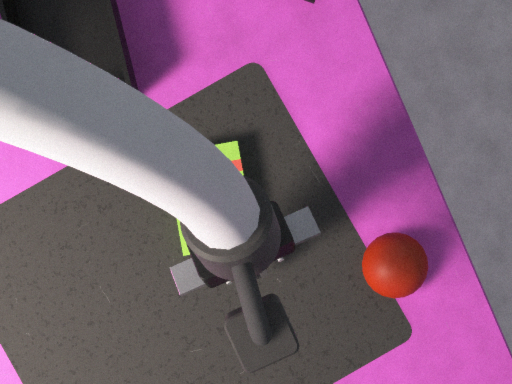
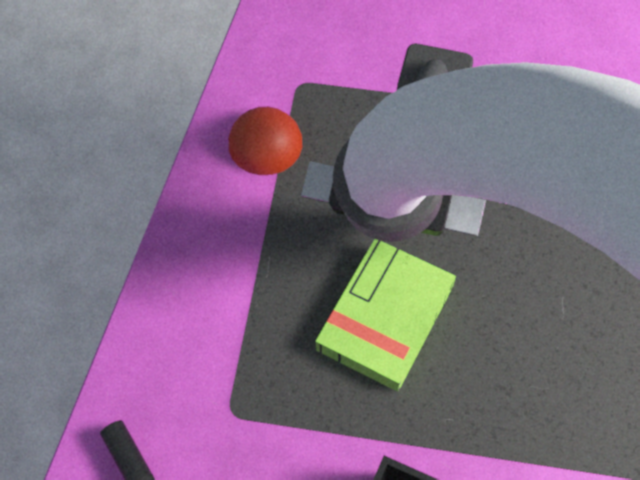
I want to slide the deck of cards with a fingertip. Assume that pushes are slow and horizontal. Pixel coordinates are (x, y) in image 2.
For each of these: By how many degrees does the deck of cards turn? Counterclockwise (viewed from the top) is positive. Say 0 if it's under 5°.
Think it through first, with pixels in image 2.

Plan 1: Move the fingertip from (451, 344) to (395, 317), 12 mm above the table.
Center of mass: (386, 313)
Looking along the push, its line passes 1 mm left of the center of mass.
That leaves almost no lever to turn it.
Answer: 0
